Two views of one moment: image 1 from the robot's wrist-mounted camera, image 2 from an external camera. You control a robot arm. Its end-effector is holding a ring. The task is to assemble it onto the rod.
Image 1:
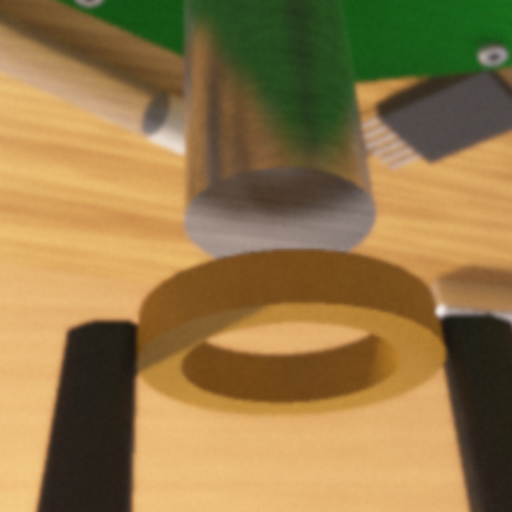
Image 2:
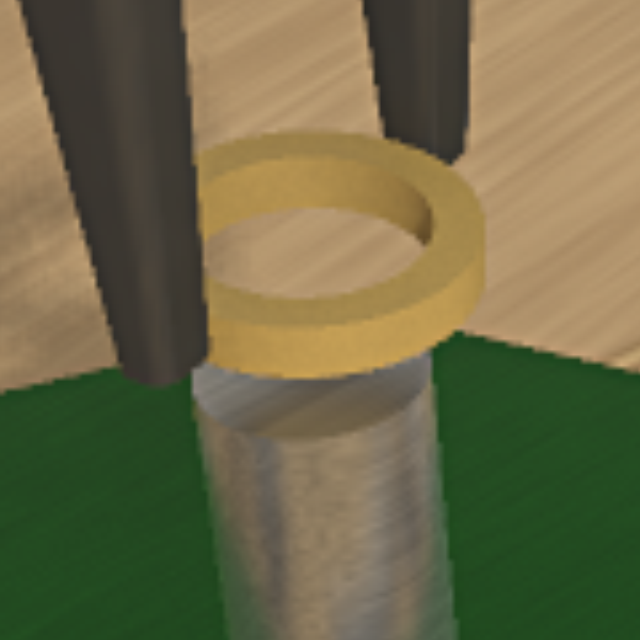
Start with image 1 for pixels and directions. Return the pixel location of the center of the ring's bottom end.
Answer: (285, 314)

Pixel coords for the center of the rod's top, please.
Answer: (279, 221)

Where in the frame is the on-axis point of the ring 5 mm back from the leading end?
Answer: (289, 364)

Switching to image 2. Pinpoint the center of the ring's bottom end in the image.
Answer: (309, 277)

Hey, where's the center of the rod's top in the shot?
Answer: (311, 371)

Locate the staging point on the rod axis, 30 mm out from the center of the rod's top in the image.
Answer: (274, 61)

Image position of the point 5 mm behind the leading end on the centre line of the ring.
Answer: (306, 227)

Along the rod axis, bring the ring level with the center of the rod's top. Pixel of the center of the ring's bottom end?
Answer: (320, 374)

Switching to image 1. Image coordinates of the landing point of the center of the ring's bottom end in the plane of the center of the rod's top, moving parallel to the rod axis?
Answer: (278, 226)

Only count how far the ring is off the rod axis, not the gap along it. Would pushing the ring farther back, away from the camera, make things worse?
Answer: Yes

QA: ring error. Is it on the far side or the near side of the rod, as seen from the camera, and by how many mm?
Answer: Far side, 1 mm

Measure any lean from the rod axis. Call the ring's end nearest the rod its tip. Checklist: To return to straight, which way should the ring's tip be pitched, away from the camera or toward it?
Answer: The tip should be pitched 3.2° away from the camera.

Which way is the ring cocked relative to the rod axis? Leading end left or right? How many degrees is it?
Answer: Left, 0.1°

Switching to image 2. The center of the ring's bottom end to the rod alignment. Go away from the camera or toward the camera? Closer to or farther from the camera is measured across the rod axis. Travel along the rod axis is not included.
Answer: Away
